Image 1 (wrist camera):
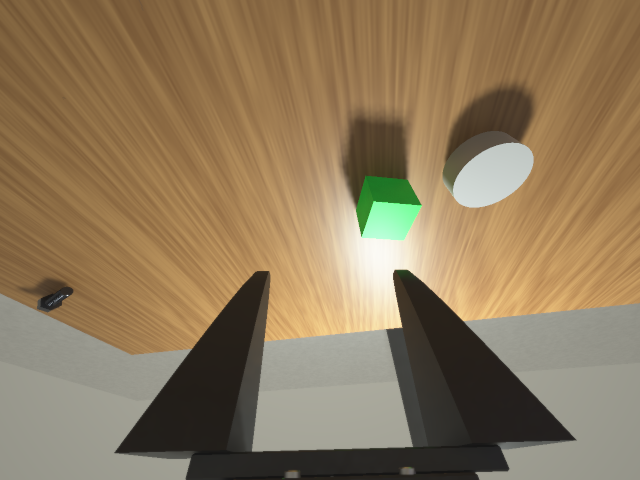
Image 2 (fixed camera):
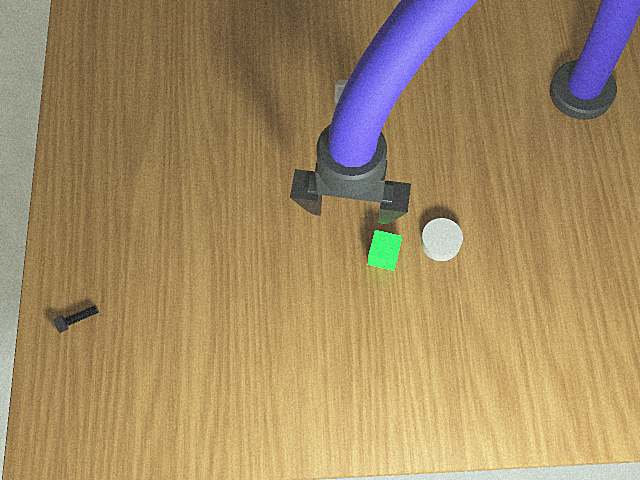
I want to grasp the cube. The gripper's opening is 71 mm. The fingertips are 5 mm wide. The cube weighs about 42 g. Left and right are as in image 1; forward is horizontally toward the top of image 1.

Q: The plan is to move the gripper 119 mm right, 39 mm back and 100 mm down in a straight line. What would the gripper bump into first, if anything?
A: The cube
